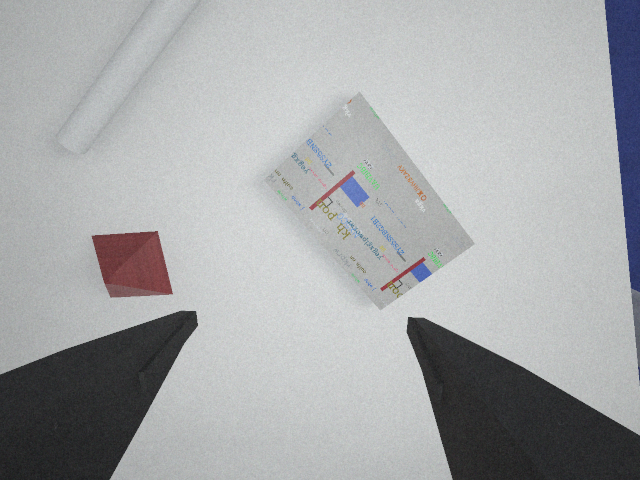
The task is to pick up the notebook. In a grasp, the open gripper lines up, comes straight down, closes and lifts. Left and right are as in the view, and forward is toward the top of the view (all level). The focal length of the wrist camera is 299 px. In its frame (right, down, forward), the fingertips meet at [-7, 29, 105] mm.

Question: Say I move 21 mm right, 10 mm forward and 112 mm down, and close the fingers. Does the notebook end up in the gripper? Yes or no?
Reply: No
